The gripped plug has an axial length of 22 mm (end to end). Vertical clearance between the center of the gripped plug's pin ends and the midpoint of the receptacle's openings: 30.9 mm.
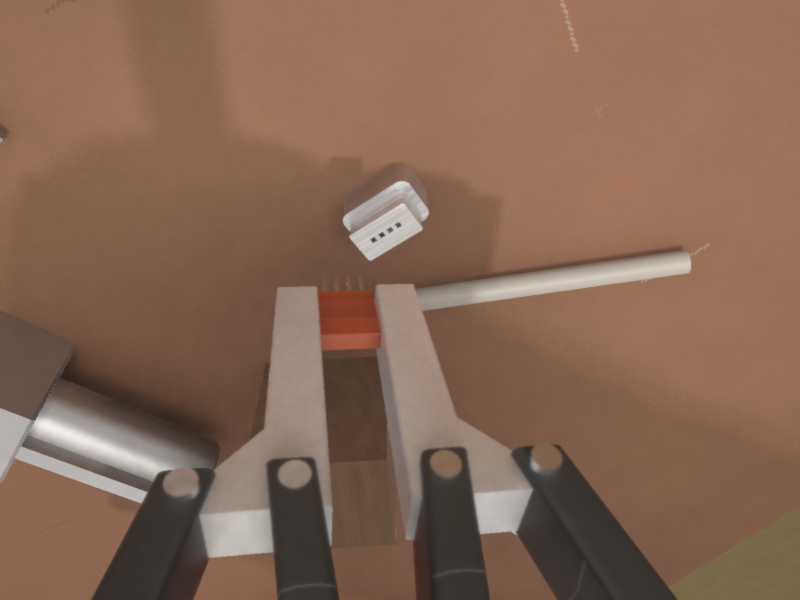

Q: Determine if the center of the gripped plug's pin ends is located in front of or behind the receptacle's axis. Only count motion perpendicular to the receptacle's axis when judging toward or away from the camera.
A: in front
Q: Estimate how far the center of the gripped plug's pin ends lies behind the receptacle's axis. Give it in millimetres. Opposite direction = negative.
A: -7
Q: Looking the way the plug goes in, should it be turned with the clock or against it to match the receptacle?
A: Against it
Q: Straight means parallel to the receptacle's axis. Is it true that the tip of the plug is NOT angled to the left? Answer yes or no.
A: no
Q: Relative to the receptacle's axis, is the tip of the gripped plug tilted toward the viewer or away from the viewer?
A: away
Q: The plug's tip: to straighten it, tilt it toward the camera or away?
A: Toward, by 3°.
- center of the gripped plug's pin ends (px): (341, 278)
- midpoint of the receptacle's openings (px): (385, 232)
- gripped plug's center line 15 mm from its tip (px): (347, 319)
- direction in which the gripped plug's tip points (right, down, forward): [-0.15, -0.55, 0.82]
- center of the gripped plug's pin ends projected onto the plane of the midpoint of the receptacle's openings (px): (347, 208)
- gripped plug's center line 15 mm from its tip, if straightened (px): (338, 322)
